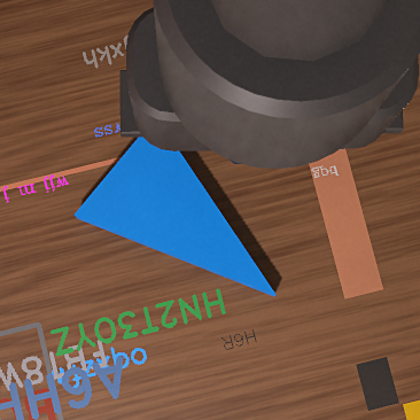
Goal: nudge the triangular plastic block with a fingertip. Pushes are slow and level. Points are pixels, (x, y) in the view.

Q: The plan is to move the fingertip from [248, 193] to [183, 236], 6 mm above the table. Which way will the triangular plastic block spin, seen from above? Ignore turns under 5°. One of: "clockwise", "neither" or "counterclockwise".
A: clockwise
